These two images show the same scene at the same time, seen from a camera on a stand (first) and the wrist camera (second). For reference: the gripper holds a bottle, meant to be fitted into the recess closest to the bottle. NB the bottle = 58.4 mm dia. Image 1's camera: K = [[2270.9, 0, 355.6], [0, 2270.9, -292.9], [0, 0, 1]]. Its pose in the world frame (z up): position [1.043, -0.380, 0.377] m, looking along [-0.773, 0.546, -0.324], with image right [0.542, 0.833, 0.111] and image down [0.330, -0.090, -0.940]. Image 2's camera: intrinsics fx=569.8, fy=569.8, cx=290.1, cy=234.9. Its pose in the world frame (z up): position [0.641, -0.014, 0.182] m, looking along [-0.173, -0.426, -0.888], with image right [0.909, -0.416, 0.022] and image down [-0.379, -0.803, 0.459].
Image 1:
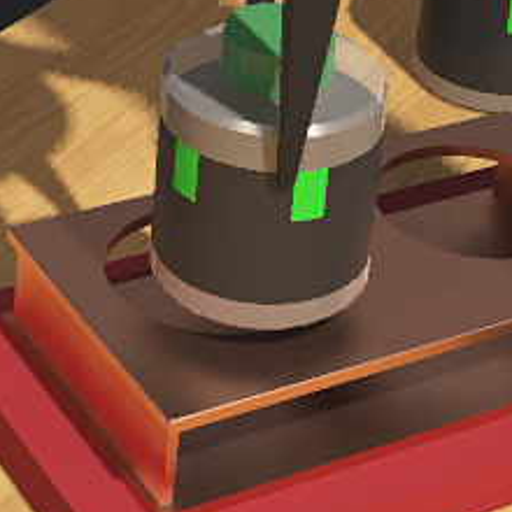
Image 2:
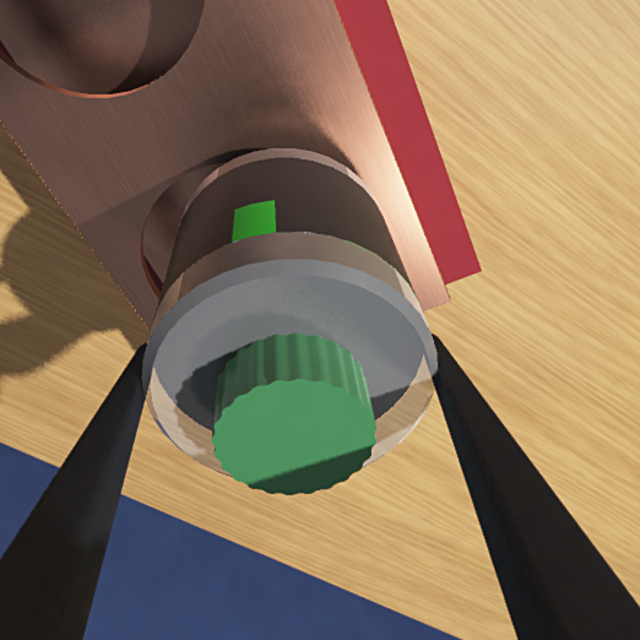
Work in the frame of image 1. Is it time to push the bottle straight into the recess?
No. Shift the bottle 11.2 mm to the left and 10.6 mm further from the camera. Then guide it straight in.
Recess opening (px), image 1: (217, 266)
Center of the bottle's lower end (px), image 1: (258, 267)
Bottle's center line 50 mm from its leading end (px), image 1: (273, 103)
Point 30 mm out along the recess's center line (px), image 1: (227, 170)
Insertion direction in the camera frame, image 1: [-0.11, 0.94, 0.32]
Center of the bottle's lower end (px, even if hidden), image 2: (282, 242)
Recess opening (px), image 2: (242, 257)
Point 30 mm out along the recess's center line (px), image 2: (236, 314)
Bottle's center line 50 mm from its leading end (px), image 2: (289, 358)
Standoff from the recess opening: 8.1 mm
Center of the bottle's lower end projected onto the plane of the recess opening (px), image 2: (282, 229)
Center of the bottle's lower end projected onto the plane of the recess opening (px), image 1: (256, 293)
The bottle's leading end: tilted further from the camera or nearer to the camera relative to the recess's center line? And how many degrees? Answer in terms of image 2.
Nearer, 1.3 degrees
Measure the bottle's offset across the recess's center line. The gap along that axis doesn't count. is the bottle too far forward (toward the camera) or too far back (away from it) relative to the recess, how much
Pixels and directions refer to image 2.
too far forward, 10.1 mm
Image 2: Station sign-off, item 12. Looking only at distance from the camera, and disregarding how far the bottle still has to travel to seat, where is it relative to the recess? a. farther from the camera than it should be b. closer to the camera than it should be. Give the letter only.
b
